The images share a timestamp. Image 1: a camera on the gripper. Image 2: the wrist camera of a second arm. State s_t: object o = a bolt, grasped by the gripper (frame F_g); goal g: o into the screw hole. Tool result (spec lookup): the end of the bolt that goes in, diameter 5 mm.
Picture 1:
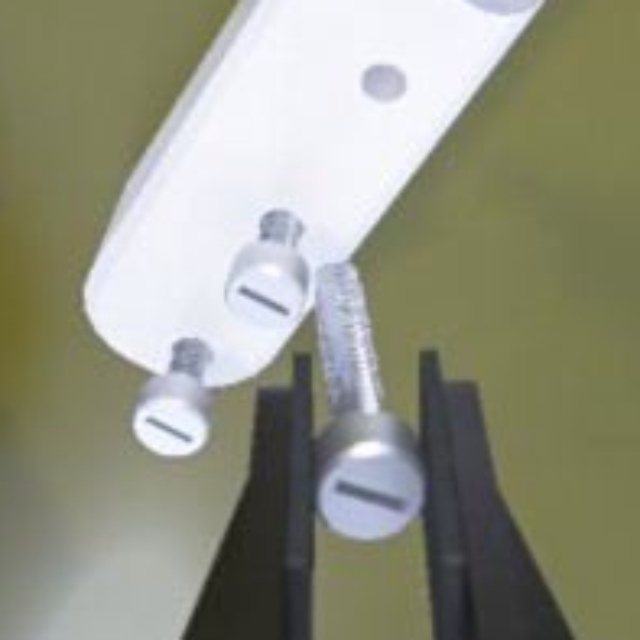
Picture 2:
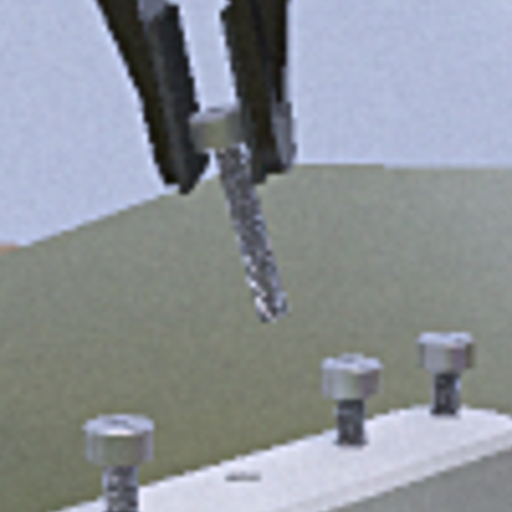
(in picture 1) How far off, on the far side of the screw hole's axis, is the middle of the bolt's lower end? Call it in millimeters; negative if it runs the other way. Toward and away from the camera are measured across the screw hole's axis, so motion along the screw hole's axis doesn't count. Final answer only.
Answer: 10

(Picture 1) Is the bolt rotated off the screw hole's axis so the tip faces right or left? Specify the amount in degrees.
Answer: 11° left

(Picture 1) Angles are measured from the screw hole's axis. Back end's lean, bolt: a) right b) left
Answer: a

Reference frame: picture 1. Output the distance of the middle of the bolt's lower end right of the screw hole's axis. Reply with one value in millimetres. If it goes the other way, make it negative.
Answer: -2

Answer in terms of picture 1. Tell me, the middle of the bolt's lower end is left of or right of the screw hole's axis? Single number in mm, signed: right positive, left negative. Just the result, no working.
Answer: -2

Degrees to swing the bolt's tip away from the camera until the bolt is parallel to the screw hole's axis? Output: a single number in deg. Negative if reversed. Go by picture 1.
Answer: -10

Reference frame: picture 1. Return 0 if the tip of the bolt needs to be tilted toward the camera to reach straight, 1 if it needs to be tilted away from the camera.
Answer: 0

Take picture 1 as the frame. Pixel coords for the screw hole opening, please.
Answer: (384, 83)

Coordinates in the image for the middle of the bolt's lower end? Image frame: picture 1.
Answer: (336, 280)

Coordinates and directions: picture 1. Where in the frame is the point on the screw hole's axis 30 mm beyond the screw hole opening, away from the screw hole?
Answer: (356, 256)

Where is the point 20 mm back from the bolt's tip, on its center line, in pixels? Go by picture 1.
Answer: (355, 401)

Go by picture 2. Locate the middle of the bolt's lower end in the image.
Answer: (274, 316)

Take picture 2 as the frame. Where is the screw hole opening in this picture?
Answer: (243, 477)

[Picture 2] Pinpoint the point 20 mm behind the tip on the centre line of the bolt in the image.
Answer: (240, 190)

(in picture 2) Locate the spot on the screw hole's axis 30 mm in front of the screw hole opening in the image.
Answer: (239, 276)

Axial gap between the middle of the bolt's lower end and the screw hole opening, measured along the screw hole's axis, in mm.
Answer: 22 mm

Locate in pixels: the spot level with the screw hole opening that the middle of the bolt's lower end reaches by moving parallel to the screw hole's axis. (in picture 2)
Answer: (276, 461)

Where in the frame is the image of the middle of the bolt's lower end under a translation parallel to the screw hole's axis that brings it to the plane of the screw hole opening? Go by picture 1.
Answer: (358, 152)

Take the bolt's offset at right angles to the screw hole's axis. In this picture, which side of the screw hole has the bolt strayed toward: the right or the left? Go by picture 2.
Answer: It has strayed toward the right.

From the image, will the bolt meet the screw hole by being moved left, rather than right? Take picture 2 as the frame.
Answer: Yes
